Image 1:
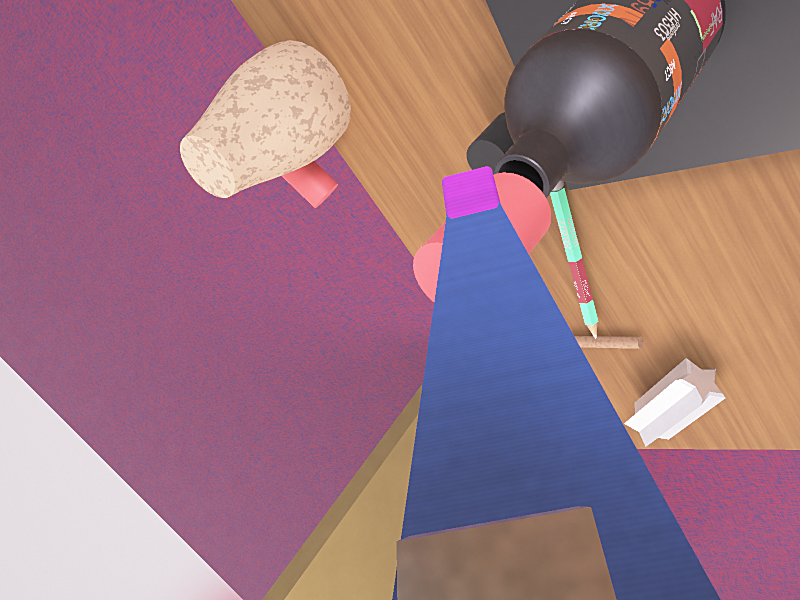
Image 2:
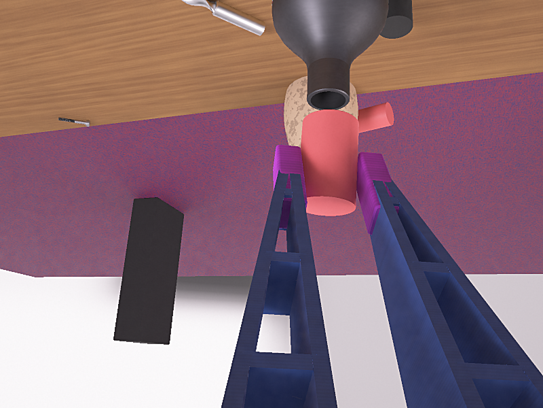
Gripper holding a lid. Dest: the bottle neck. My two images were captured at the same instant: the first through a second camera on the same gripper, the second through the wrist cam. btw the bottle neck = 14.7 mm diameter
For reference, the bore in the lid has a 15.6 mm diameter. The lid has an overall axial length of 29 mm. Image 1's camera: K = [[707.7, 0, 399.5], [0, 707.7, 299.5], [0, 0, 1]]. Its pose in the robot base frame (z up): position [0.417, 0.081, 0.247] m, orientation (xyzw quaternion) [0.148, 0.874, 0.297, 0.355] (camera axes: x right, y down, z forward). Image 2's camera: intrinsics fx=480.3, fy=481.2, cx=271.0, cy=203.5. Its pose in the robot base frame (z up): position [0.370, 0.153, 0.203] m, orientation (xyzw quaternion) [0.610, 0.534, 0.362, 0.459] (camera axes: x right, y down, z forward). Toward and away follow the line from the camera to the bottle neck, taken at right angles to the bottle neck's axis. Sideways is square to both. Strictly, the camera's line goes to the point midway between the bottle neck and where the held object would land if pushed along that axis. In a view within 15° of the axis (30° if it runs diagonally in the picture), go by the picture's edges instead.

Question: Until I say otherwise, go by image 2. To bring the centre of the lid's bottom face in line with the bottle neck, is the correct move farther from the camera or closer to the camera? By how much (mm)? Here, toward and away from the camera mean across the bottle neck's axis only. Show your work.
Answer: Image 2: leading end at (330, 123), bottle neck at (328, 100)
Image 1: leading end at (514, 207), bottle neck at (520, 182)
Let g be the gap along the axis, d the offset away from image 2's camera, and s the offset to the right in image 2
s ≈ 0.9 mm
In image 2 it looks 7.3 mm out along the axis: 0.86 g + 0.51 d = 7.3
In image 1 it looks 2.7 mm across the axis (right is positive): -0.58 d + 0.81 s = 2.7
Solving: g = 10.5 mm, d = -3.4 mm
=> farther, 3.4 mm
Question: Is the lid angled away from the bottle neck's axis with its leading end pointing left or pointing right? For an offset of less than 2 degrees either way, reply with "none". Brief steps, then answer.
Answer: Leading end at (330, 123)
20 mm back along its center line: (327, 179)
If it were straight, that would be at (329, 179)
The difference has a component of 2.7 px left
At about 3.17 px/mm, that's 2.7 / 3.17 = 0.9 mm
Its back end leans asin(0.9 / 20) = 3° that way, so its leading end points right
=> right
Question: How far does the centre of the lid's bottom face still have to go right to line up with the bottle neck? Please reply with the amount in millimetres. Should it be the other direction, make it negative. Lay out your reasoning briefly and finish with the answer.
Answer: Leading end at (330, 123), bottle neck at (328, 100)
Gap along the axis ≈ 10.4 mm
Pushed straight on, it lands at (330, 95)
Its miss has a component of 2.7 px right
Scale that way ≈ 2.95 px/mm
Offset = 2.7 / 2.95 = 0.9 mm
=> -0.9
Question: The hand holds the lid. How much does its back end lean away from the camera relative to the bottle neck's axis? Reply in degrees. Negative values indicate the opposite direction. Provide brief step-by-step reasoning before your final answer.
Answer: If it were straight, the lid would be seen about 62° from end-on
It's seen about 61° from end-on
Its back end leans 62 - 61 = 1° closer to the camera, so its leading end points farther from the camera
=> -1
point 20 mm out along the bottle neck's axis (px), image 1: (481, 229)
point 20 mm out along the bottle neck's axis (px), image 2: (327, 153)
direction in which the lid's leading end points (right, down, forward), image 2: [0.09, -0.94, 0.32]
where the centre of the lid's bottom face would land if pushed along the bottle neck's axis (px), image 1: (533, 183)
